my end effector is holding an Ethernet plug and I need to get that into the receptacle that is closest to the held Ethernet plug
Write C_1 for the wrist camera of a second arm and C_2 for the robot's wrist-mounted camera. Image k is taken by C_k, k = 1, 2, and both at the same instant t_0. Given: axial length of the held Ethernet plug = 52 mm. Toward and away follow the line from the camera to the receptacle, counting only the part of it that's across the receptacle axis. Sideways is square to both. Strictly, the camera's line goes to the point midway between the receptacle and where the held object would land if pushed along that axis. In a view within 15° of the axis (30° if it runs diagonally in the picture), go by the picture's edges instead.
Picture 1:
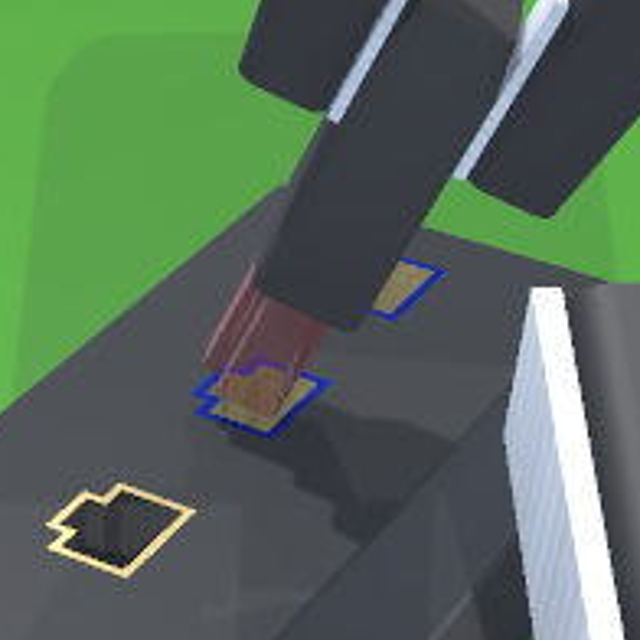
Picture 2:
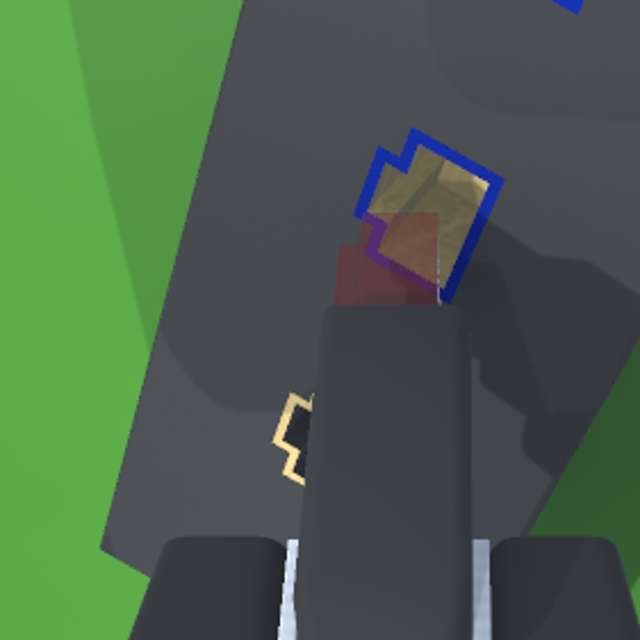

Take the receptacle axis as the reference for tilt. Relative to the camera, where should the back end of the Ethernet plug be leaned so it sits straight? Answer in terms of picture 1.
Away from the camera
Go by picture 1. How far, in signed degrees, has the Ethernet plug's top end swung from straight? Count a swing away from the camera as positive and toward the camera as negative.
-8°
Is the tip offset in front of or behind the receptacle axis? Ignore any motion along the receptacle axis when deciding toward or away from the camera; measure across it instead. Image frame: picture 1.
In front
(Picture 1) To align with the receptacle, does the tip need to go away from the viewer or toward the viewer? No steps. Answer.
Away
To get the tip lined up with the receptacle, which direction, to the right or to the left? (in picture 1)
Right
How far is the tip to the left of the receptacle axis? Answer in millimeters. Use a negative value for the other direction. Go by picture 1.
1.4
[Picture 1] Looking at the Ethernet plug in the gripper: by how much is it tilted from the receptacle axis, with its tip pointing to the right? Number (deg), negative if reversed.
-20
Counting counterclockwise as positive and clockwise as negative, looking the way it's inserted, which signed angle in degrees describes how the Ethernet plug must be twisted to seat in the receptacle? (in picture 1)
-20°
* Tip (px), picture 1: (252, 376)
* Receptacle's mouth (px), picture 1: (263, 397)
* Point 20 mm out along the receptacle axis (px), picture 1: (277, 233)
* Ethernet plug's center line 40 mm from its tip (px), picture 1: (419, 86)
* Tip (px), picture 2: (402, 267)
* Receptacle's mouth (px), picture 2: (431, 218)
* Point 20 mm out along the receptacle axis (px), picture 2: (340, 328)
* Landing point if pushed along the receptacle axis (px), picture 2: (420, 246)
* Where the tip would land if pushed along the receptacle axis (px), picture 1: (249, 410)
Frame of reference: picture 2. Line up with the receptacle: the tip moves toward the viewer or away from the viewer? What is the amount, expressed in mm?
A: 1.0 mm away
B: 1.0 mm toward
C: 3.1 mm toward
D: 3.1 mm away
C
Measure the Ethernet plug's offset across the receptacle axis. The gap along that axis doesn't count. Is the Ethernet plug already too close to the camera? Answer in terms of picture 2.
No
